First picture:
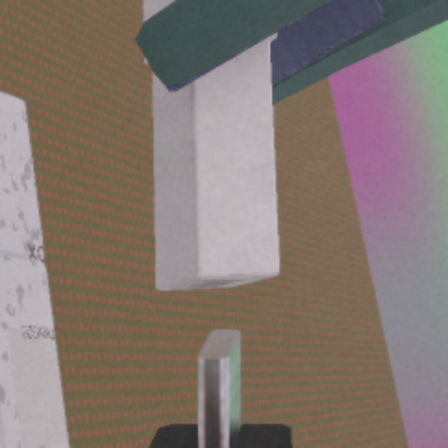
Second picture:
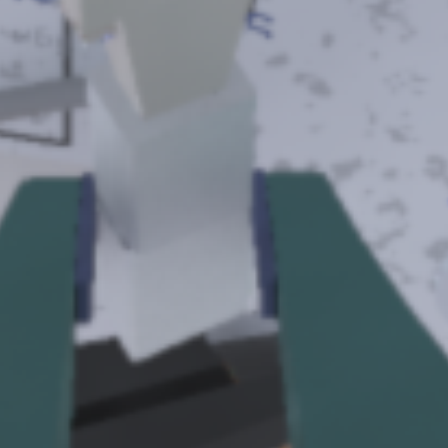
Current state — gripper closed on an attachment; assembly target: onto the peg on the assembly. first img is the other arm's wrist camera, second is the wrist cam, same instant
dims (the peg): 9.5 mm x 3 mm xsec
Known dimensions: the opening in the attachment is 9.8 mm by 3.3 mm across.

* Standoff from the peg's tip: 7.3 mm

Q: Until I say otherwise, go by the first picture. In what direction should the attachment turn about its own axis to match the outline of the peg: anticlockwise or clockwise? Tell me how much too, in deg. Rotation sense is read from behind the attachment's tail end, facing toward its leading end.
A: Clockwise, 26.0°

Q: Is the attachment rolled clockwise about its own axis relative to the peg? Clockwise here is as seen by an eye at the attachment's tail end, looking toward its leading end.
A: No

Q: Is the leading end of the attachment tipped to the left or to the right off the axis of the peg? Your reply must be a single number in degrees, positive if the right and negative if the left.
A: 1.5
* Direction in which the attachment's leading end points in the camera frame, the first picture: [0.07, 0.96, -0.27]
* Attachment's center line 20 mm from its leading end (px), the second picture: x=173, y=207
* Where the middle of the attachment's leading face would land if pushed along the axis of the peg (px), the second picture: x=195, y=337
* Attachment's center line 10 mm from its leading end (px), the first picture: x=212, y=175
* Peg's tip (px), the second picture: x=246, y=324
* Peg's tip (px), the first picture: x=219, y=343
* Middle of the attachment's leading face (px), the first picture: x=215, y=283

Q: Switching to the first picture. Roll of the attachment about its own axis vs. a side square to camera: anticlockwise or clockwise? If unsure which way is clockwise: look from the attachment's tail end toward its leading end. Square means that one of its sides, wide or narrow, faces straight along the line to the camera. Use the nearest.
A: Anticlockwise
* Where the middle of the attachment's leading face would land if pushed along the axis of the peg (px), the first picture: x=215, y=362
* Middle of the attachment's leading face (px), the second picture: x=176, y=310

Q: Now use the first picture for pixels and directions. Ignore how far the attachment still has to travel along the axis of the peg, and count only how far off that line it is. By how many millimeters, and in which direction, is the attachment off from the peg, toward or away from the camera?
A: 6.0 mm toward the camera

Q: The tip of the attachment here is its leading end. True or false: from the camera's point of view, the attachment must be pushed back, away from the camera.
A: True
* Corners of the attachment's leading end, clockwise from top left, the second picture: x=102, y=309, x=217, y=258, x=250, y=311, x=133, y=363
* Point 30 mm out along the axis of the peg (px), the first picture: x=218, y=34

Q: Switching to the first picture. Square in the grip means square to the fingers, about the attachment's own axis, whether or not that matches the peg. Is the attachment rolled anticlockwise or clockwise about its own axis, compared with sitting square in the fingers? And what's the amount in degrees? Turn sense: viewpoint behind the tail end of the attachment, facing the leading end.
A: Anticlockwise, 26.0°
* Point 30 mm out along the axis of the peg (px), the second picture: x=164, y=197

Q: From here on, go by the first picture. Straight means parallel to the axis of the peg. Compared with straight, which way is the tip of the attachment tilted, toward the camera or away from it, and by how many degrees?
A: Toward the camera, 17.4°

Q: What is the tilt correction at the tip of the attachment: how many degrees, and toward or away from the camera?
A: 17.4° away from the camera

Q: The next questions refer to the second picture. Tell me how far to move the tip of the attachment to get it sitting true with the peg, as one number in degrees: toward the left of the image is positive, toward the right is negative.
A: -16.8°

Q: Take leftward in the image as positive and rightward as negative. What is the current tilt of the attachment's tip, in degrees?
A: 16.8°
